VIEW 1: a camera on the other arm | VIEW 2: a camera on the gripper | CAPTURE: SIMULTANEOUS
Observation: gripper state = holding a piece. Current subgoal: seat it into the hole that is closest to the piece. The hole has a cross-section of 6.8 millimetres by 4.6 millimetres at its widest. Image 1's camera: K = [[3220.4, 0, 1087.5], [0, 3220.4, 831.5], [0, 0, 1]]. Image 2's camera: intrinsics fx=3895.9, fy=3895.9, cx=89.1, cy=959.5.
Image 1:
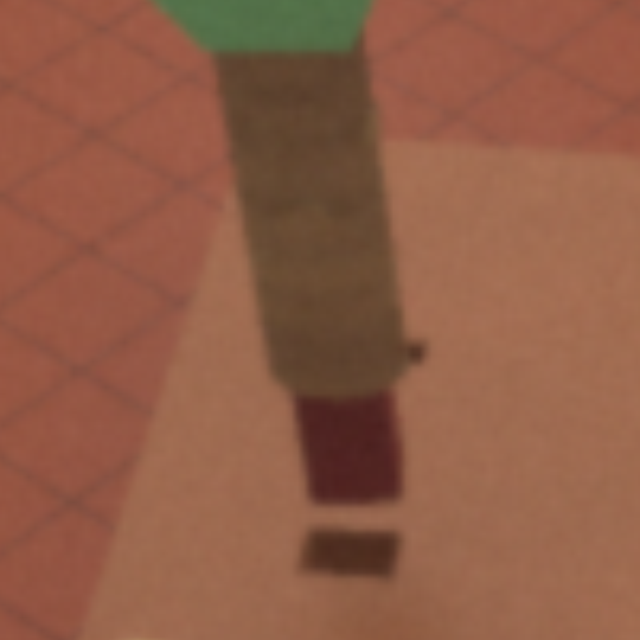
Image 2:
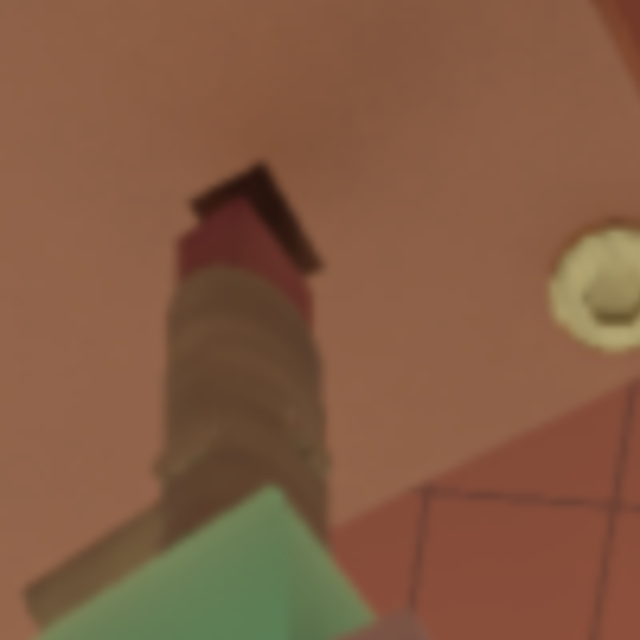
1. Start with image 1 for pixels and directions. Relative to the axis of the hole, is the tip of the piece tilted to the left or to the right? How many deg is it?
0°
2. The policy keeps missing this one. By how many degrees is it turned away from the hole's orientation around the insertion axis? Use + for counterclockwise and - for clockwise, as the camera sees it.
6°
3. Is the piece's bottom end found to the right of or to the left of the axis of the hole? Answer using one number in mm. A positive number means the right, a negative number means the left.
1
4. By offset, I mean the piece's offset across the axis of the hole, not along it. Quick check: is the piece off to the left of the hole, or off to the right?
It's off to the right.
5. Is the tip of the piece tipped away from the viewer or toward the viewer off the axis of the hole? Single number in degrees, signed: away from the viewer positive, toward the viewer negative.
0
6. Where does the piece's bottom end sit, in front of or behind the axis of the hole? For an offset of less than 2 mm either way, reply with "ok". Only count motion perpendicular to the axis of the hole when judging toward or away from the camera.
ok
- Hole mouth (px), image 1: (349, 552)
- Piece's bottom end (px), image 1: (358, 485)
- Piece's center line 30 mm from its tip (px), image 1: (302, 136)
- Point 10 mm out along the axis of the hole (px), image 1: (332, 449)
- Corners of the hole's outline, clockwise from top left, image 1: (307, 527), (403, 533), (392, 578), (295, 572)
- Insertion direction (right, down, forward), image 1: [-0.05, 0.65, 0.76]
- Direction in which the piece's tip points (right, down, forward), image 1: [-0.06, 0.65, 0.76]
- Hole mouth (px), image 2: (256, 235)
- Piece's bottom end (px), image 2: (244, 262)
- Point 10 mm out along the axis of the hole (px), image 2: (258, 310)
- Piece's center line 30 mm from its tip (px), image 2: (246, 523)
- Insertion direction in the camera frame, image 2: [0.03, -0.53, 0.84]
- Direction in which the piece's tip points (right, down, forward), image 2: [0.03, -0.53, 0.85]
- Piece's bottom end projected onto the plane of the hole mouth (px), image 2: (244, 212)
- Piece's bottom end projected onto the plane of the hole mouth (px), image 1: (369, 554)
